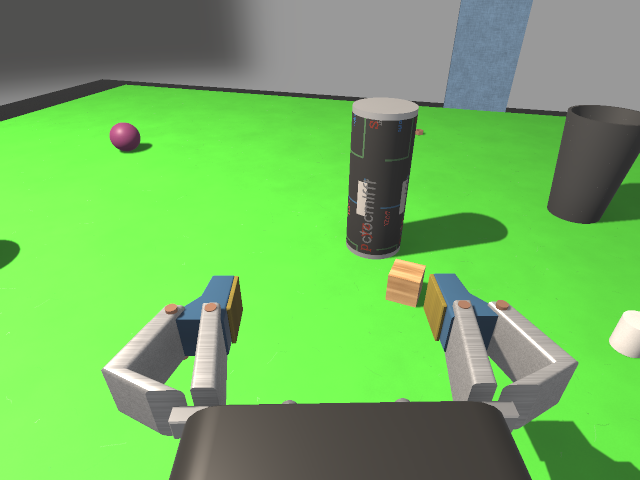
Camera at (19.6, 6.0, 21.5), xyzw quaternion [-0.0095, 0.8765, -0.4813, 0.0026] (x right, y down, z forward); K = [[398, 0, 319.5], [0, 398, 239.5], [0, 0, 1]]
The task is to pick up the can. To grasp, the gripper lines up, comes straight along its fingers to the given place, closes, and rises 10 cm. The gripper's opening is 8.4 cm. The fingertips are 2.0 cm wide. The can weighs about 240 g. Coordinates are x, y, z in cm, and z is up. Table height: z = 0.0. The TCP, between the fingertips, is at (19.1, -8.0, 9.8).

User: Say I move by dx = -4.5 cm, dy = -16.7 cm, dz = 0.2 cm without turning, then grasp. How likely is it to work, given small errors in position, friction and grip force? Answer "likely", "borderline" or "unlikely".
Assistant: unlikely

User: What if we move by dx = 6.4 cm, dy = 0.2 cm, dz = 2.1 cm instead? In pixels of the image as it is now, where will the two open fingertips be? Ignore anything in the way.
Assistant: (83, 256) and (283, 254)

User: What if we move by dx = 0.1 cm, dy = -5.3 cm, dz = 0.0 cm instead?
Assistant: (256, 232) and (404, 230)
